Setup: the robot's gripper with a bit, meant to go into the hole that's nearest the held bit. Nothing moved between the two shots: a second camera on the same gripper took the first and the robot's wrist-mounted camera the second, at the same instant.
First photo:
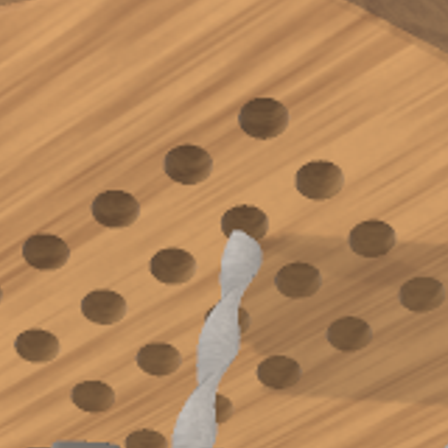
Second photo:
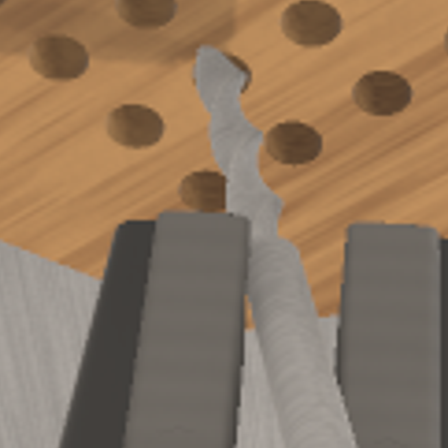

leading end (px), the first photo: [246, 241]
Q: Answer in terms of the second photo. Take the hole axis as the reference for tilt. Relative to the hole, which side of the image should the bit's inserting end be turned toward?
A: Right
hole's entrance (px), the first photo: [244, 224]
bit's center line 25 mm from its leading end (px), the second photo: [258, 218]
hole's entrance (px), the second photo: [221, 76]
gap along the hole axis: 0 mm
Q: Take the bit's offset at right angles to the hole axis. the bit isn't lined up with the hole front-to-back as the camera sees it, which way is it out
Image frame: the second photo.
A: forward, toward the camera
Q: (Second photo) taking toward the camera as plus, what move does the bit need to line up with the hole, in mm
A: -2 mm
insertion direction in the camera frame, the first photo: [0.00, -0.56, 0.83]
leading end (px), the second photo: [216, 63]
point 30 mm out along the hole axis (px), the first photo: [242, 438]
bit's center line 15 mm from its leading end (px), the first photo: [213, 365]
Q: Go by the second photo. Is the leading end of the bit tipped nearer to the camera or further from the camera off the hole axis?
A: further
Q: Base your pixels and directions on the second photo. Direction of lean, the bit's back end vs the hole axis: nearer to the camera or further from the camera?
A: nearer
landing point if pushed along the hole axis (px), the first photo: [246, 238]
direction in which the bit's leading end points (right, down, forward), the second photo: [-0.21, -0.30, 0.93]
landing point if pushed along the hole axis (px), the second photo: [217, 59]
